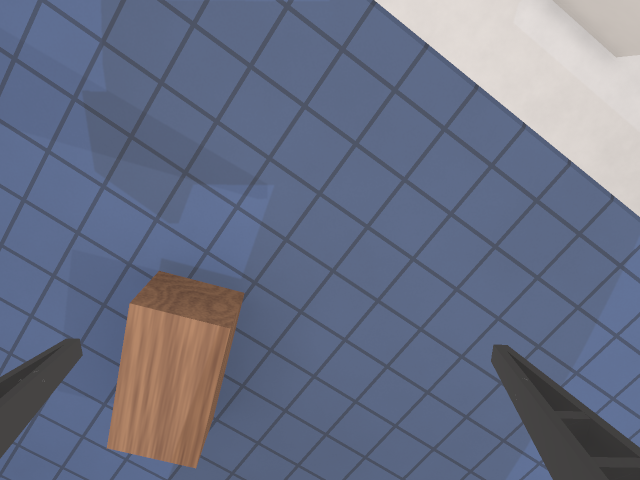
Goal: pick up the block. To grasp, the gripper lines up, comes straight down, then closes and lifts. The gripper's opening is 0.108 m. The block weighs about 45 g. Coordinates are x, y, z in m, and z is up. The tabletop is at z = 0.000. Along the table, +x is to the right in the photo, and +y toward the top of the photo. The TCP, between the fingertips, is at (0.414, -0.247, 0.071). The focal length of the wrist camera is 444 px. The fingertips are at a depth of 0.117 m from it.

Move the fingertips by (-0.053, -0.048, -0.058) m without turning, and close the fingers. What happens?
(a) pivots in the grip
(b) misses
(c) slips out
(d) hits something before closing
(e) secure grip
e

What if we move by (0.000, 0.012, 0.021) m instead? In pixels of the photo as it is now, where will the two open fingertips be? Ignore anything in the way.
(20, 350) and (534, 358)
